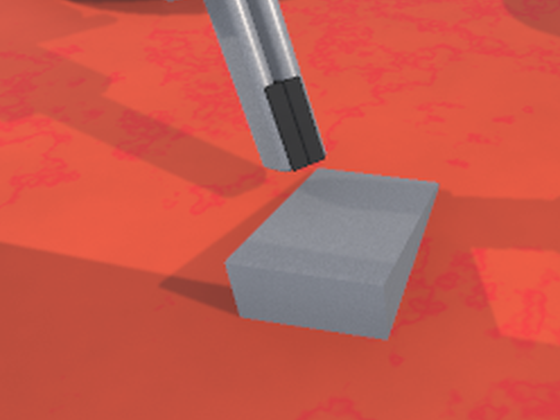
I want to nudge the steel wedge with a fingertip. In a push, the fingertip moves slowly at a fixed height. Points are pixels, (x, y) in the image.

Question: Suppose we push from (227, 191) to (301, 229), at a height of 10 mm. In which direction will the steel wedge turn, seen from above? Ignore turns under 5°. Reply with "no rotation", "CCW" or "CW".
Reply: no rotation

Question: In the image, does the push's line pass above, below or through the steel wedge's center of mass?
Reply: Through it
